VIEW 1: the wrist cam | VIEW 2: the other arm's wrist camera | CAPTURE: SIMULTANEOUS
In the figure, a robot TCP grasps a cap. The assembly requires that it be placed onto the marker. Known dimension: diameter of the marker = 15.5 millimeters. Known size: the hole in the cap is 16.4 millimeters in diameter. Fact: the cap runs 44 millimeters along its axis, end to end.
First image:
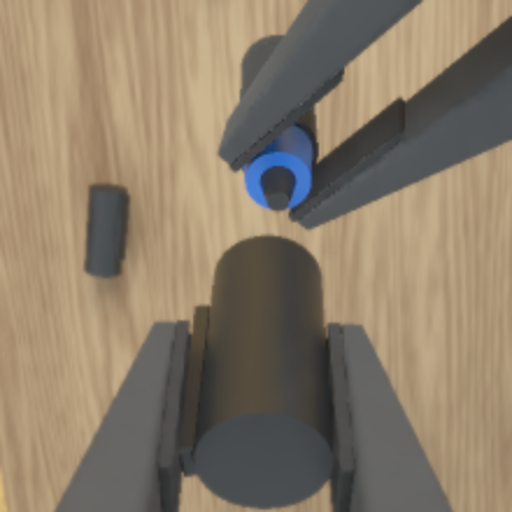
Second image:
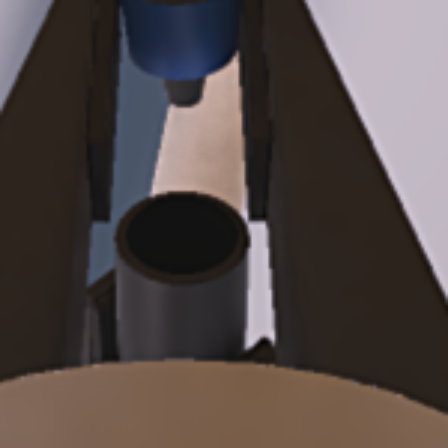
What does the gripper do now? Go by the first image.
Swing the cap's back end 2.1° away from the camera, pivoting on its leading end. Shift the cap 2.1 mm right. Then push it straight on.
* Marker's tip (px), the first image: (278, 202)
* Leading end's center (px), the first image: (267, 280)
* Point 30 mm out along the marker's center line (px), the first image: (279, 294)
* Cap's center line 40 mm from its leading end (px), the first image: (263, 440)
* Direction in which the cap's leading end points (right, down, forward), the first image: [0.03, -0.63, 0.78]
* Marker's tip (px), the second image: (184, 97)
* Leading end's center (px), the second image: (182, 234)
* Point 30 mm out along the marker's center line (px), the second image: (191, 264)
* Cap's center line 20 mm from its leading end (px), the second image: (182, 333)
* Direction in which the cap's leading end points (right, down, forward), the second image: [0.00, -0.88, -0.48]
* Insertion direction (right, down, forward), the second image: [-0.04, -0.87, -0.50]
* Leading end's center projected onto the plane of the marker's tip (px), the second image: (175, 90)
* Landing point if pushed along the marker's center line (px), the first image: (268, 203)
